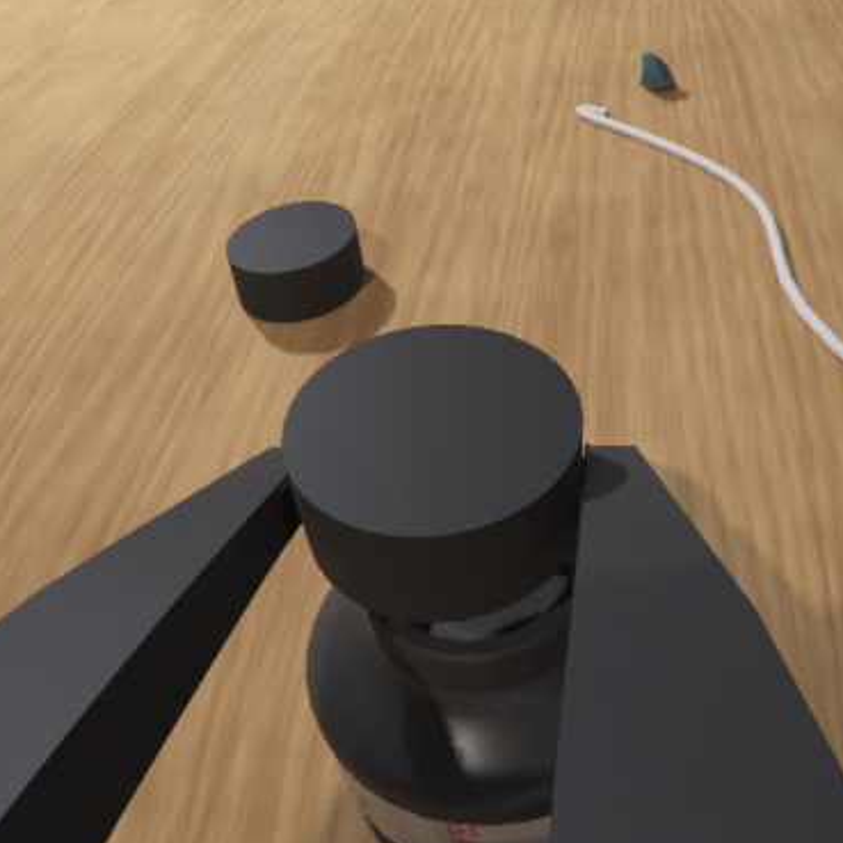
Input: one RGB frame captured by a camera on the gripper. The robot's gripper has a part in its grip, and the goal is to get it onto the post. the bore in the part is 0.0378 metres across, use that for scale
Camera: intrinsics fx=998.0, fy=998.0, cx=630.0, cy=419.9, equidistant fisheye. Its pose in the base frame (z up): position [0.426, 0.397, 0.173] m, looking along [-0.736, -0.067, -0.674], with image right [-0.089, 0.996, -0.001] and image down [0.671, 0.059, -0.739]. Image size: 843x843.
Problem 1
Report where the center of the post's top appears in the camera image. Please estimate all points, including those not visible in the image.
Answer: (474, 561)
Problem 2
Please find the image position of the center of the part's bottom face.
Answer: (443, 509)
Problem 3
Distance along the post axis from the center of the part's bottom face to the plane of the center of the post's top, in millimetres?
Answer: 12 mm
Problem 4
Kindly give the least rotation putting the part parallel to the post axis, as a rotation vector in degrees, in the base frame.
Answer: [2, -1, 0]
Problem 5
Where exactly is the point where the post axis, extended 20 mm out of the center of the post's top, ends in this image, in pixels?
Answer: (458, 472)
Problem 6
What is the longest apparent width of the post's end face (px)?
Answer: 224 px
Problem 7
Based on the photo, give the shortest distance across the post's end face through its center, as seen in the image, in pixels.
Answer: 172 px
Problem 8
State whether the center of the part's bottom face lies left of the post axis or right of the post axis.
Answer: Left
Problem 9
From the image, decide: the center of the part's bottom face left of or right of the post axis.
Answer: Left
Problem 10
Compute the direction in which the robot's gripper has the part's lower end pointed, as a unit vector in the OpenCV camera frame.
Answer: [-0.04, 0.72, 0.69]
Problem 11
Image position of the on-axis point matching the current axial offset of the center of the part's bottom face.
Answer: (465, 511)
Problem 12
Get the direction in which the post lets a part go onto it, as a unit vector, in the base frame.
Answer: [0.00, 0.00, -1.00]
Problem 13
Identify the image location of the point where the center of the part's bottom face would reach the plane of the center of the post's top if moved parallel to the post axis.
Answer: (453, 559)
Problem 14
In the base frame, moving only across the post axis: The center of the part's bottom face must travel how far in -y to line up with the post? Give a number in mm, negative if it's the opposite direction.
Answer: -3
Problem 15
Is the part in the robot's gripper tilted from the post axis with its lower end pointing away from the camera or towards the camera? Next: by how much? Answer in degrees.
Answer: Away, 2 deg
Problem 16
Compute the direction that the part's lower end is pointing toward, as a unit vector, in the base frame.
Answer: [-0.02, -0.04, -1.00]
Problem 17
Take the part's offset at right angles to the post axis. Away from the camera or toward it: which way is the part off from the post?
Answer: away
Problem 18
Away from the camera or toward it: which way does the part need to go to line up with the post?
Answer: toward
